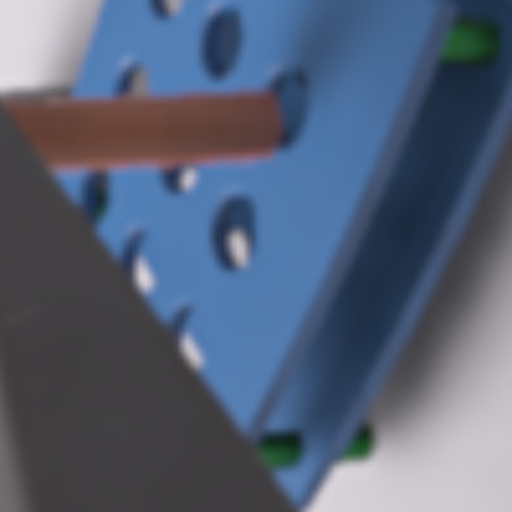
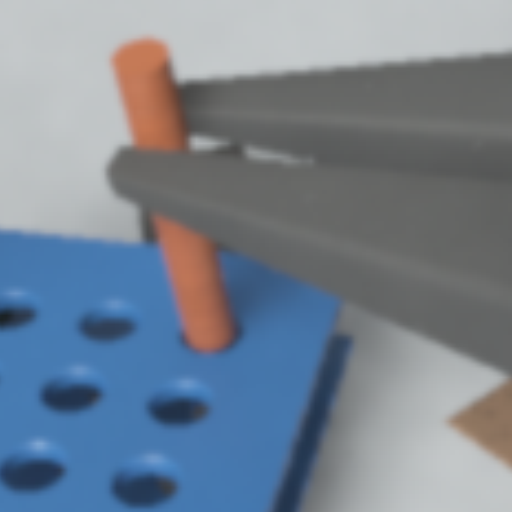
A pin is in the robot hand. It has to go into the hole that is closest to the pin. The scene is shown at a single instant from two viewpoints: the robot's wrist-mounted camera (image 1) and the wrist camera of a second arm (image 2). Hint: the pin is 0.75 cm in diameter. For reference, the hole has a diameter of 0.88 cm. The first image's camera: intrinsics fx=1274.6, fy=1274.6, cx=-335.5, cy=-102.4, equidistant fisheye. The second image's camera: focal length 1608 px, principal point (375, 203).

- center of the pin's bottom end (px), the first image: (265, 124)
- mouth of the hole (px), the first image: (282, 106)
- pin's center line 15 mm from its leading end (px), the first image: (138, 131)
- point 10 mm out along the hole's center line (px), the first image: (206, 100)
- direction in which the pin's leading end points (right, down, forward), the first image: [1.00, 0.00, 0.00]
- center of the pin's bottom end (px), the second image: (211, 331)
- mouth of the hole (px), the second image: (211, 333)
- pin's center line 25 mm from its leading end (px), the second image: (179, 207)
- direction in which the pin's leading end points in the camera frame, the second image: [0.11, 0.73, 0.67]
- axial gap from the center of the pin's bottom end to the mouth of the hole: 1.9 mm
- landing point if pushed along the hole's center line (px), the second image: (212, 341)
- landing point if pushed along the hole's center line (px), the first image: (279, 125)
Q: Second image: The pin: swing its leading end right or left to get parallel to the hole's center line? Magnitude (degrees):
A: 7 deg left
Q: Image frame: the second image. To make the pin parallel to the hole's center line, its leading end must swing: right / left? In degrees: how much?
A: 7 deg left
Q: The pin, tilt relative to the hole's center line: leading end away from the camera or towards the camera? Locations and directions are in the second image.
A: away
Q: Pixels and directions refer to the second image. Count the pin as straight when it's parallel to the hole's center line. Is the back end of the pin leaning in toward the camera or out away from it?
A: toward
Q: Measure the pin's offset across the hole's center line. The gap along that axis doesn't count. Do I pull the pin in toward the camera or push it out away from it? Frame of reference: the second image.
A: Push it out away from the camera, 2.0 mm.
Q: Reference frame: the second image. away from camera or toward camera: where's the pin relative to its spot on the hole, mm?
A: toward camera, 2.0 mm
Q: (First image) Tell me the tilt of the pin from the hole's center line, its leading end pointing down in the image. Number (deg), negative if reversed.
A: -6
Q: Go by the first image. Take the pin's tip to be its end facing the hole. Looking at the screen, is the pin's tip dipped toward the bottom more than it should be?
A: No
